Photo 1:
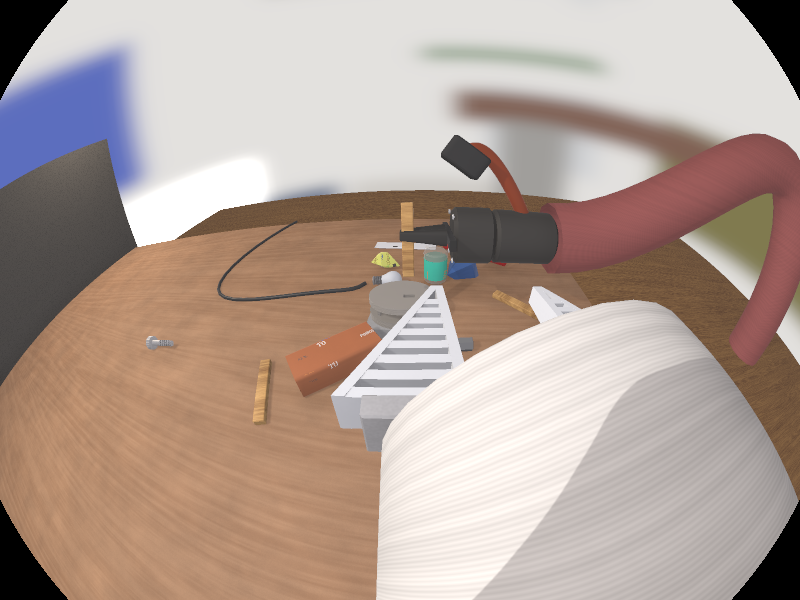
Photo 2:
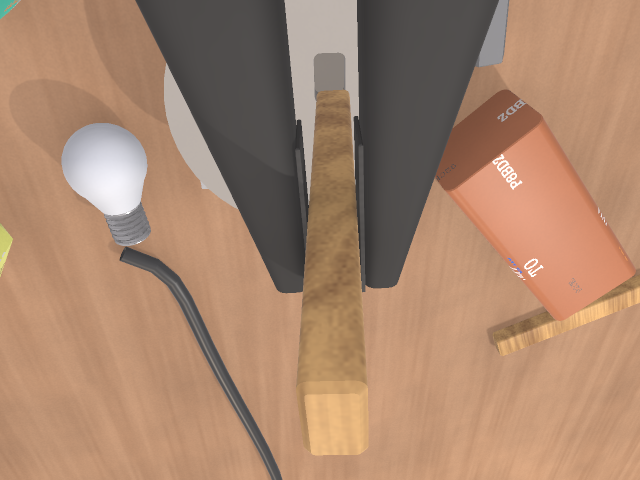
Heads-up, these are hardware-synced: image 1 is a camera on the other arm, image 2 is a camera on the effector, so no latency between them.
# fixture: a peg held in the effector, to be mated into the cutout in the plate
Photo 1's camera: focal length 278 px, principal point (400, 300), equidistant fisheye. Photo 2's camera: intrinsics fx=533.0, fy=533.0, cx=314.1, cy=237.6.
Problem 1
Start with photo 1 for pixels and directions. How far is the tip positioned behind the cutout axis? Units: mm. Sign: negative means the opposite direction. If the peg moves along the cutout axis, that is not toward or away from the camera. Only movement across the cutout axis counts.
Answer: 0

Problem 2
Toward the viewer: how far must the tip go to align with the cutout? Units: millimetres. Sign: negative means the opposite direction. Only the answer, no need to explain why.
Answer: 0

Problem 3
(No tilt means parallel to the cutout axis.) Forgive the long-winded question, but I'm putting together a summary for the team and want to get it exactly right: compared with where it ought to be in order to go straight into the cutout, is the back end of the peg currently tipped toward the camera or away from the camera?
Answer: Away

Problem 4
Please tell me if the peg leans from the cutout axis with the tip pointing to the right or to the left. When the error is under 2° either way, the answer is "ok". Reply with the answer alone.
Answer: ok
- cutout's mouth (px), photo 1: (409, 295)
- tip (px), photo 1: (408, 276)
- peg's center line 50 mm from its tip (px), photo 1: (407, 228)
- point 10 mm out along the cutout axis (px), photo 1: (408, 287)
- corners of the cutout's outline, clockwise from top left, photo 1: (403, 294), (415, 294), (414, 297), (402, 297)
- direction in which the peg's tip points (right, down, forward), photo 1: [0.03, 0.91, 0.41]
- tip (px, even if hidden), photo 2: (334, 115)
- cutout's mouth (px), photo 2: (329, 78)
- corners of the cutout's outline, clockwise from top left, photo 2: (313, 53), (345, 52), (345, 102), (314, 103)
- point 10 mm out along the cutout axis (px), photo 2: (330, 93)
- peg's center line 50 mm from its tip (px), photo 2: (334, 264)
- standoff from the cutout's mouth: 22 mm
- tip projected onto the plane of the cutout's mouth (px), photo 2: (331, 78)
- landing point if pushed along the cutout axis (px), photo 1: (409, 296)
